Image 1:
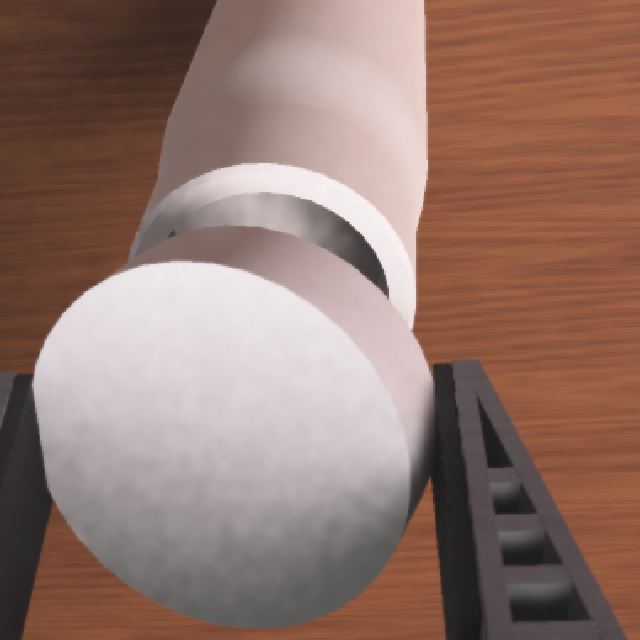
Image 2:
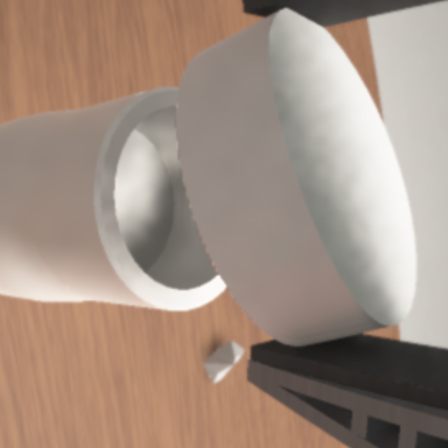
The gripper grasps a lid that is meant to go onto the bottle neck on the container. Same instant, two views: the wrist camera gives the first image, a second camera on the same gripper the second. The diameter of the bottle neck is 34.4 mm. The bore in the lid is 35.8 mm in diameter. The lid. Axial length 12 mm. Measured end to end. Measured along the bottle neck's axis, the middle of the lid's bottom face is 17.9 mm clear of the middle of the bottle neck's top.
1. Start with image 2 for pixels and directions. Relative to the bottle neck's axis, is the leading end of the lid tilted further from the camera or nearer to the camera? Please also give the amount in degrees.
Nearer, 11°

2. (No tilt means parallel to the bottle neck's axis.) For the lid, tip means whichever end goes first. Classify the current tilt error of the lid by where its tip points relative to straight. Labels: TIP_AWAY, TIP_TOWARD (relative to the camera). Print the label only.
TIP_TOWARD

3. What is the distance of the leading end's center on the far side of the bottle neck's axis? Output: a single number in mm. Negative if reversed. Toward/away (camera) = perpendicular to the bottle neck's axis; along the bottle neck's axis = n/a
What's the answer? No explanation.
-2.4

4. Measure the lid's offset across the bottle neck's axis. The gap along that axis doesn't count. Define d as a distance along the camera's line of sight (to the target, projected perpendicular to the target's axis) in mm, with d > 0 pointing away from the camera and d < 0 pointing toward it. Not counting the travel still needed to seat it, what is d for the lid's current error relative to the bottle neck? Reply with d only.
-2.4

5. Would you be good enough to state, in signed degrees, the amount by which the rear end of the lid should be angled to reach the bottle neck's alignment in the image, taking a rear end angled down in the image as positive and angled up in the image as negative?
+14°

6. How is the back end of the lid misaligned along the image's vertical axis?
Tilted up

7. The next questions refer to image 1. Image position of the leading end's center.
[256, 407]

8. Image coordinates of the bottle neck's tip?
[270, 301]

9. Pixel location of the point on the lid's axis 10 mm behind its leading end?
[221, 447]

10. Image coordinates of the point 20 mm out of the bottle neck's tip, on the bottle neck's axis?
[252, 399]

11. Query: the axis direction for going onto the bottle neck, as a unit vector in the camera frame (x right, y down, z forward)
[0.04, -0.60, 0.80]

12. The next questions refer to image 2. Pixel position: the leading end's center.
[271, 191]

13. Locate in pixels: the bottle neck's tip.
[187, 197]

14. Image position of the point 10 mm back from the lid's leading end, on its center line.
[340, 166]

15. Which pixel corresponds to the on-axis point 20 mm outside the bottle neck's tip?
[295, 189]

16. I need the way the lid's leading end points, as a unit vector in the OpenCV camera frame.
[-0.70, 0.31, 0.64]

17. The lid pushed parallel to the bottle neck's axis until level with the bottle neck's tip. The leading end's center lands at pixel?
[175, 198]

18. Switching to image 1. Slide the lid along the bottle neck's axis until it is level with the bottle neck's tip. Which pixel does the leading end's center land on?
[272, 319]

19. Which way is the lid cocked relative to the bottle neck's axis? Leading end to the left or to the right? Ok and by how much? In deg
Right, 16°

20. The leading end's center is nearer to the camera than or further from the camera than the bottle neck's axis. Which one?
Further

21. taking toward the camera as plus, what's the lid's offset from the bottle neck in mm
-2.4 mm
